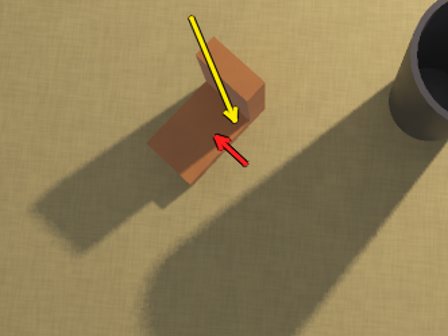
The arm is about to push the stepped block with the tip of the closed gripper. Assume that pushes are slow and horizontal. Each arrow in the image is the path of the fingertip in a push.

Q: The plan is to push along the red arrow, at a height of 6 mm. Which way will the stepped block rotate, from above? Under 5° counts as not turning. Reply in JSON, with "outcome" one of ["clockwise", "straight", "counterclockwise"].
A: {"outcome": "clockwise"}
